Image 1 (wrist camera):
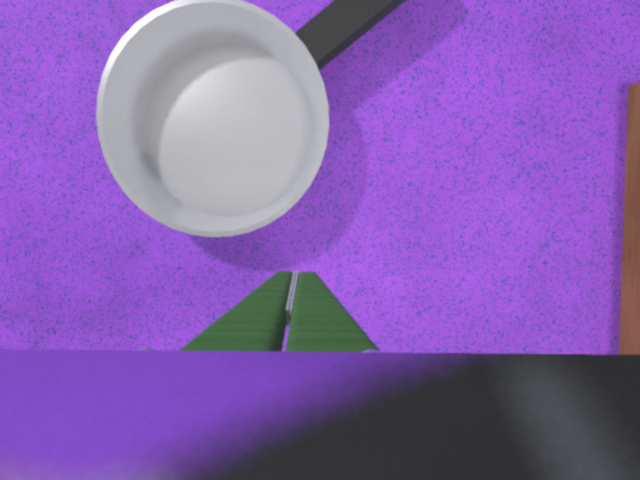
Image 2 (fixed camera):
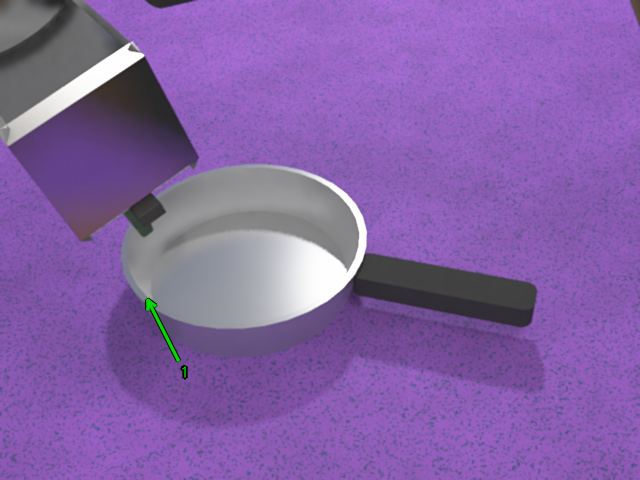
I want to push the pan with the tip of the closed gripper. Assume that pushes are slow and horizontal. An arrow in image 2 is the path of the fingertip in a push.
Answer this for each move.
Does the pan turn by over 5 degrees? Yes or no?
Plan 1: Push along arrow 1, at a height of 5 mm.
Yes
